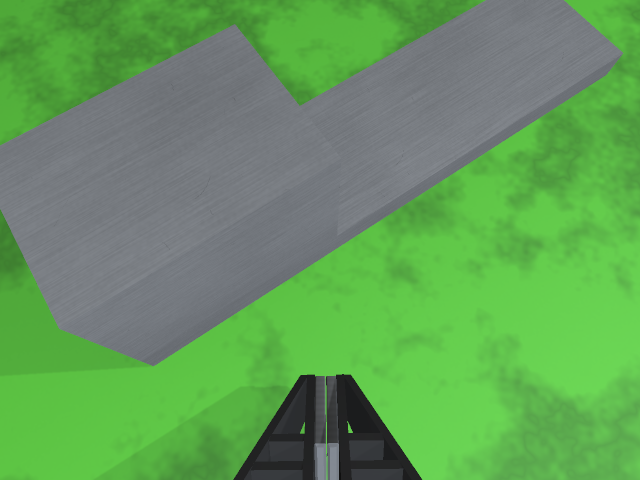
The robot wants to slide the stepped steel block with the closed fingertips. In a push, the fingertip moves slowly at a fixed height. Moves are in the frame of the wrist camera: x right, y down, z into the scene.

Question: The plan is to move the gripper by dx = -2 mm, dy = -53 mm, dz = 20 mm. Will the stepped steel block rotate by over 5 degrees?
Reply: Yes

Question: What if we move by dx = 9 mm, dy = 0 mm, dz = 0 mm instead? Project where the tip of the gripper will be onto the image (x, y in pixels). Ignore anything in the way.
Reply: (364, 392)

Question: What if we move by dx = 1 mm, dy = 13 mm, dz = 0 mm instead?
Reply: (330, 450)

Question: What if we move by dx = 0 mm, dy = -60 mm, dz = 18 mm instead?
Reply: (325, 139)
